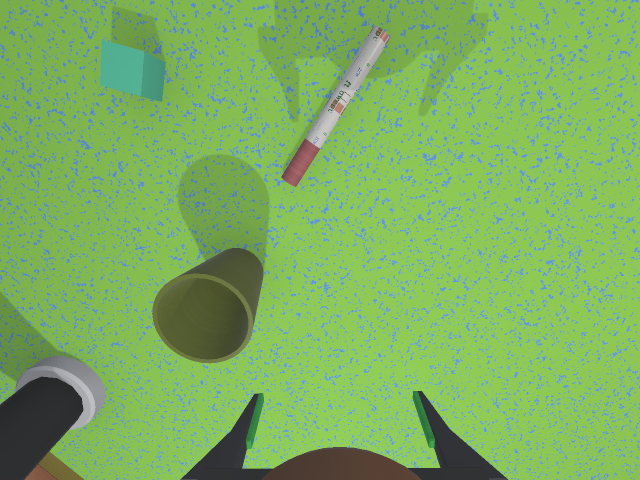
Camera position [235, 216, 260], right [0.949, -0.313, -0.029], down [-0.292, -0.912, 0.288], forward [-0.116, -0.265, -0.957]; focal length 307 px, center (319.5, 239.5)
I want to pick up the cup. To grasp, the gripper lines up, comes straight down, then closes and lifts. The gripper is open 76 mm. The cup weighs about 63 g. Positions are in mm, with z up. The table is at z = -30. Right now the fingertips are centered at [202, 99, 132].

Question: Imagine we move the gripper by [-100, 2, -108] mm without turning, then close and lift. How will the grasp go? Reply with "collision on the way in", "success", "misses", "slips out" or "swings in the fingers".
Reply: slips out
